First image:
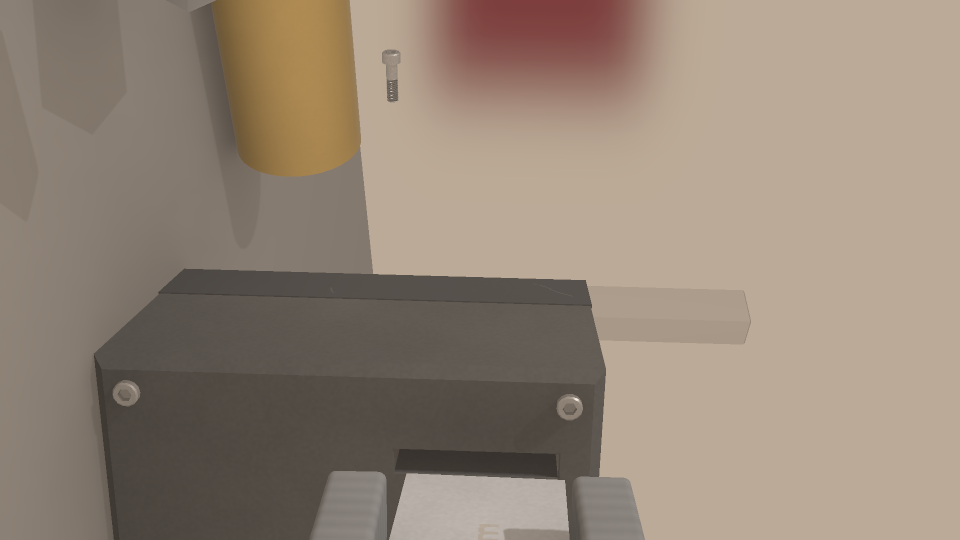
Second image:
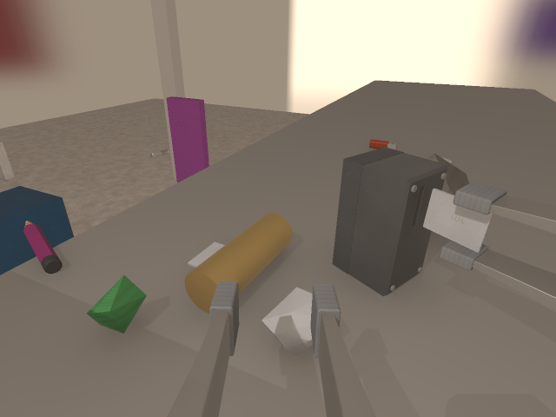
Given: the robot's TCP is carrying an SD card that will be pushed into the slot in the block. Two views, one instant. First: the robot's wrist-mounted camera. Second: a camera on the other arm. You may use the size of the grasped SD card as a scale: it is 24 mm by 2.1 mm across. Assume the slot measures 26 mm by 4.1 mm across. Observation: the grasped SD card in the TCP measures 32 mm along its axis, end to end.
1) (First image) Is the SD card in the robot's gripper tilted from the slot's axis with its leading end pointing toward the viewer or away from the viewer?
away
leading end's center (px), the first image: (485, 482)
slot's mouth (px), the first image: (476, 463)
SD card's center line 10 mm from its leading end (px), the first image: (482, 515)
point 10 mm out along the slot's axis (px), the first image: (473, 496)
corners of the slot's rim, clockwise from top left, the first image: (393, 449), (559, 454), (557, 477), (394, 472)
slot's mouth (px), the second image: (418, 206)
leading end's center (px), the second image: (428, 207)
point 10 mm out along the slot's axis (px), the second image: (434, 212)
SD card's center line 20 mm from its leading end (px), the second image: (462, 222)
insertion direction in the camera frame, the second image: [-0.62, -0.36, 0.70]
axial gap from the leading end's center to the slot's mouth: 6 mm
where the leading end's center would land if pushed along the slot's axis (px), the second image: (419, 204)
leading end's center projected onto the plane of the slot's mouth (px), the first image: (486, 463)
